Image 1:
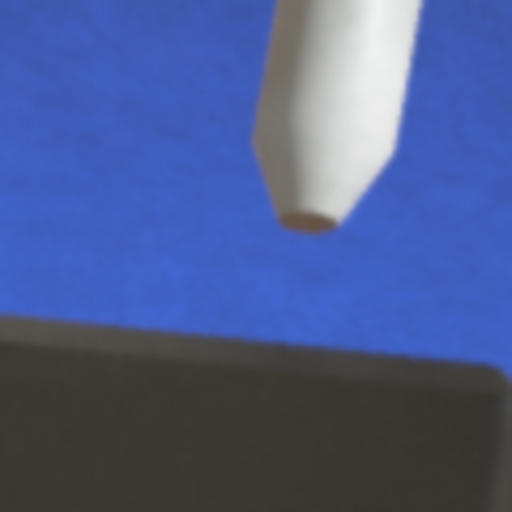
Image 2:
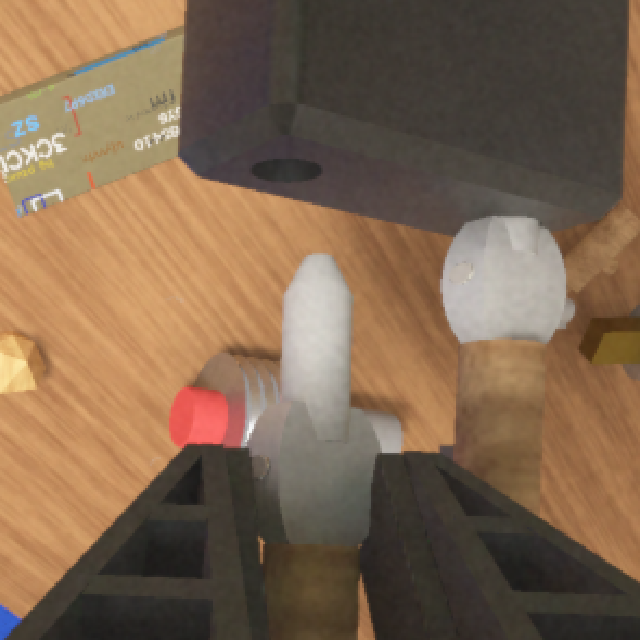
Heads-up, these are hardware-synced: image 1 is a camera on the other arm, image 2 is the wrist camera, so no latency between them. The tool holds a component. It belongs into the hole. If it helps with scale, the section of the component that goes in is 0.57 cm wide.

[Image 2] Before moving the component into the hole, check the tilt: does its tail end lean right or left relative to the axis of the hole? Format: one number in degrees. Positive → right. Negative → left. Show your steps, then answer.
Leading end at (319, 257)
30 mm back along its center line: (309, 621)
If it were straight, that would be at (301, 620)
The difference has a component of 7.3 px right
At about 12.43 px/mm, that's 7.3 / 12.43 = 0.6 mm
Its tail end leans asin(0.6 / 30) = 1° that way, so its leading end points left
So: +1
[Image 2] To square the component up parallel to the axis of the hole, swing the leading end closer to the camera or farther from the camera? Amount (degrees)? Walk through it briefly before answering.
If it were straight, the component would be seen about 76° from end-on
It's seen about 74° from end-on
Its tail end leans 76 - 74 = 2° closer to the camera, so its leading end points farther from the camera
So: Closer, 2°
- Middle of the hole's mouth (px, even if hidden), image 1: (340, 408)
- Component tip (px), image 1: (308, 222)
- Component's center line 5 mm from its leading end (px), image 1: (329, 104)
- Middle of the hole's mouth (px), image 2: (286, 170)
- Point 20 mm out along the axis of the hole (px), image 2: (274, 410)
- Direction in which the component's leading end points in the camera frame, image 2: [0.04, -1.00, 0.07]
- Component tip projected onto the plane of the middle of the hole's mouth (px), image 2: (323, 172)
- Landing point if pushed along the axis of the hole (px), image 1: (278, 389)
